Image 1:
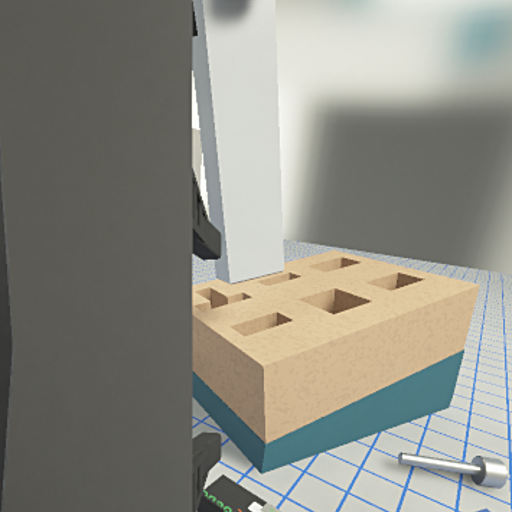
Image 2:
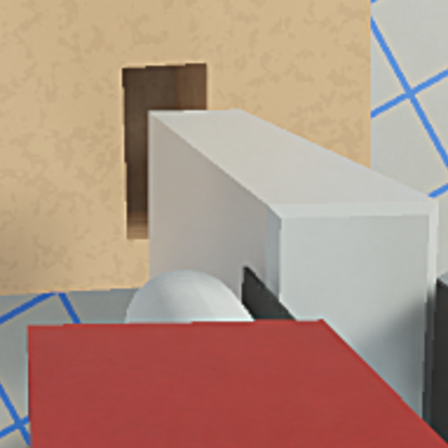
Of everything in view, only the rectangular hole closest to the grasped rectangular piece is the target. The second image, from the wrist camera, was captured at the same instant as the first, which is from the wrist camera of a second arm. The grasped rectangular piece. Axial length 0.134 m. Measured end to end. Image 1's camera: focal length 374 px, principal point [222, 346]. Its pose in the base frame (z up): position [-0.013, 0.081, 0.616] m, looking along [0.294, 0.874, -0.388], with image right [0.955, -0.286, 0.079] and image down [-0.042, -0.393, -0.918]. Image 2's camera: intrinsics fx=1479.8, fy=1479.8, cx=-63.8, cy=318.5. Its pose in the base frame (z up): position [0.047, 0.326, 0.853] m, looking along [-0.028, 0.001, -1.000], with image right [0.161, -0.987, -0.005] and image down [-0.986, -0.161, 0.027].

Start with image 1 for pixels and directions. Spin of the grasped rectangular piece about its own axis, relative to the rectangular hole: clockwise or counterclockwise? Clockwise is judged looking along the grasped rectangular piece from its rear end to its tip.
Clockwise

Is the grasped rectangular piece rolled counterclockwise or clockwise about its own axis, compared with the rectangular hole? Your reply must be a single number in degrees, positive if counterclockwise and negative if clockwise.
-1.6
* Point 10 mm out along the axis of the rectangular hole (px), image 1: [261, 308]

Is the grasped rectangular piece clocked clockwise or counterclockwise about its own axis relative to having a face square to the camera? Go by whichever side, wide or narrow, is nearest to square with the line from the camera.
Counterclockwise

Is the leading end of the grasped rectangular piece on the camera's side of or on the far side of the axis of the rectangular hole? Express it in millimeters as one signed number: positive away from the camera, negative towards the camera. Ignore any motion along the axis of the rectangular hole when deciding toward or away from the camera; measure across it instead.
-4

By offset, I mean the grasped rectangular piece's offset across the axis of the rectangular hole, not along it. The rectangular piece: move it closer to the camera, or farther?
Farther

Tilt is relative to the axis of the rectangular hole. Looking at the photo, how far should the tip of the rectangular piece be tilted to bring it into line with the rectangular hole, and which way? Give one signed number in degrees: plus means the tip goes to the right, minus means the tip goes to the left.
-1.7°

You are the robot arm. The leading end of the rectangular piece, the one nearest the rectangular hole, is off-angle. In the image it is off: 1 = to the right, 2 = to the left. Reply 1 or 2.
1
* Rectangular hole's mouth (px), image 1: [261, 323]
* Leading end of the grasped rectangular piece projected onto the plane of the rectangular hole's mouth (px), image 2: [166, 184]
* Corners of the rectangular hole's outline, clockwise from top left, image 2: [121, 67], [206, 62], [210, 235], [127, 240]
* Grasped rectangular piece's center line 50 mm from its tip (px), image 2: [231, 246]

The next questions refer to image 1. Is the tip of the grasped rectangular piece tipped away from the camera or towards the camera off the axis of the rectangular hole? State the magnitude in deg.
Towards, 2.6°
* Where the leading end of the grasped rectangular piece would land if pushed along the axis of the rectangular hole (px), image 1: [252, 326]
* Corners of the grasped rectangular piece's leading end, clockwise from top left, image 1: [219, 279], [267, 268], [281, 272], [231, 284]
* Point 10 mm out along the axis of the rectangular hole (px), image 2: [174, 157]
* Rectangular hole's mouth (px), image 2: [166, 152]
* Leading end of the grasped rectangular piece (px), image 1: [250, 276]
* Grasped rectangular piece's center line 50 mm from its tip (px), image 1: [243, 182]
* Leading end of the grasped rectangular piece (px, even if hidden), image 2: [193, 204]

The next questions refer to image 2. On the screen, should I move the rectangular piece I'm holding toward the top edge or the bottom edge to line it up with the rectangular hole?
top

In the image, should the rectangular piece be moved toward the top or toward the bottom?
Top
